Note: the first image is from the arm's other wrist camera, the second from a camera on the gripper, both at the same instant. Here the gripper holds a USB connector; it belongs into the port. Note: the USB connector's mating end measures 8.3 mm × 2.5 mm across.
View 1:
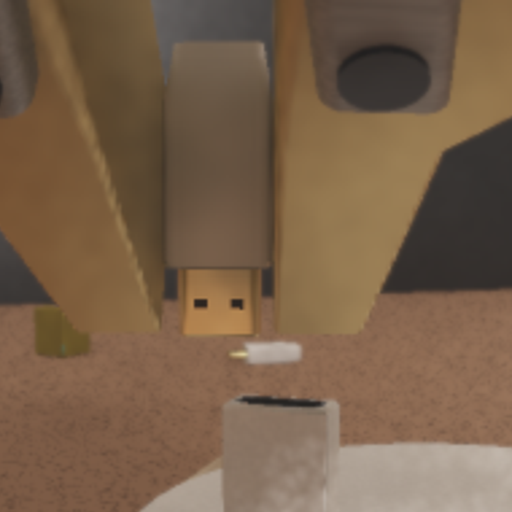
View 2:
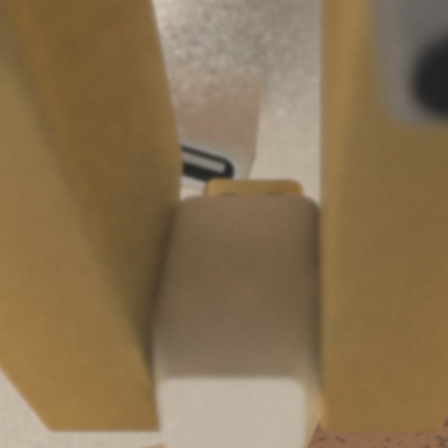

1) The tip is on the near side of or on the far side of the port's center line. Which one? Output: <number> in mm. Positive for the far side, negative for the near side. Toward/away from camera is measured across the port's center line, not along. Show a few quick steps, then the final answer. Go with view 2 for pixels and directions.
View 2: tip at (253, 191), port at (186, 161)
View 1: tip at (219, 335), port at (281, 402)
Let g be the gap along the axis, d the offset away from view 2's camera, and s the offset to the right in view 2
s ≈ 5.9 mm
In view 2 it looks 1.1 mm out along the axis: 0.45 g + 0.89 d - 0.06 s = 1.1
In view 1 it looks 6.7 mm out along the axis: 0.98 g + 0.22 d + 0.04 s = 6.7
Solving: g = 7.0 mm, d = -1.9 mm
So: -1.9
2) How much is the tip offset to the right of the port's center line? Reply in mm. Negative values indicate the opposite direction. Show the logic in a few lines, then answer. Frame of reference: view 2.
Tip at (253, 191), port at (186, 161)
Gap along the axis ≈ 7.0 mm
Pushed straight in, it lands at (257, 153)
Its miss has a component of 68.5 px right
Scale that way ≈ 11.53 px/mm
Offset = 68.5 / 11.53 = 5.9 mm
So: +5.9
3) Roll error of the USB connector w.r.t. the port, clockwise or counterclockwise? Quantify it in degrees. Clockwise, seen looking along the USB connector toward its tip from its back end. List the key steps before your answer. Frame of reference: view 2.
Across its tip, its midline runs from (203, 191) to (303, 191)
Matched to the port, that would run from (205, 176) to (301, 206)
So it's rolled about 19° counterclockwise
So: counterclockwise, 19°
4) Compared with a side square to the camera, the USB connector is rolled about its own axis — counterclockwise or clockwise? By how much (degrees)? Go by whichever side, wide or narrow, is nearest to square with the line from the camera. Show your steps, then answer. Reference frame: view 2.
Across its tip, its midline runs from (203, 191) to (303, 191)
Square to the camera, that would run from (203, 186) to (303, 196)
So it's rolled about 7° counterclockwise
So: counterclockwise, 7°
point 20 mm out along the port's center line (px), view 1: (281, 206)
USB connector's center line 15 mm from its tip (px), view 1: (219, 186)
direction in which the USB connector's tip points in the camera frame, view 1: [0.00, 1.00, 0.09]
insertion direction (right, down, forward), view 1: [0.00, 1.00, 0.09]
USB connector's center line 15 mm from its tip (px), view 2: (244, 291)
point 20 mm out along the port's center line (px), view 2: (161, 285)
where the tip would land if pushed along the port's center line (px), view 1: (220, 403)
